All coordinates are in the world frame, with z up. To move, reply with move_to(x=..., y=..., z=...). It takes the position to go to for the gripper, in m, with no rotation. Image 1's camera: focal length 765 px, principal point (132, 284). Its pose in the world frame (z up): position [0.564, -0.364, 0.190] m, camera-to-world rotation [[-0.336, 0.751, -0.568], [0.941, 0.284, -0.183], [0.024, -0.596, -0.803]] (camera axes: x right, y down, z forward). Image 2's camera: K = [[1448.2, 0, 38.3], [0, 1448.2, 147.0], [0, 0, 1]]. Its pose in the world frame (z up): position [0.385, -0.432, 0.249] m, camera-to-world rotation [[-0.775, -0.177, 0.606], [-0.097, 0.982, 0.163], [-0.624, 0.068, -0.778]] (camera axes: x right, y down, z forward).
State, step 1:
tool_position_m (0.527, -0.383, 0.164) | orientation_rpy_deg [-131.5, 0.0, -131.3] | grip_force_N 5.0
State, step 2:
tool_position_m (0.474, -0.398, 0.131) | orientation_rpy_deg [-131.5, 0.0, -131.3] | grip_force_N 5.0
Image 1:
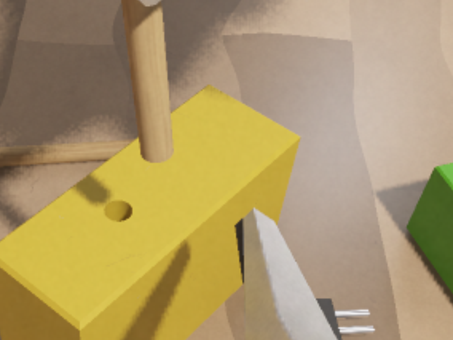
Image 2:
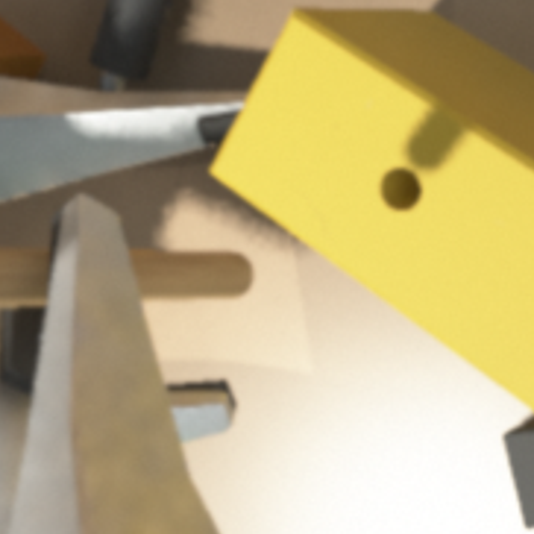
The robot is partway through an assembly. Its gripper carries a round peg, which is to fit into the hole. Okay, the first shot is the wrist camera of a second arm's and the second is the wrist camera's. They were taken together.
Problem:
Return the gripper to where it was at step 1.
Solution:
move_to(x=0.527, y=-0.383, z=0.164)
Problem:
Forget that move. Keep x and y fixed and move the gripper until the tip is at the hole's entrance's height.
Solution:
move_to(x=0.474, y=-0.398, z=0.104)
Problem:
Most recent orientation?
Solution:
[-131.5, 0.0, -131.3]
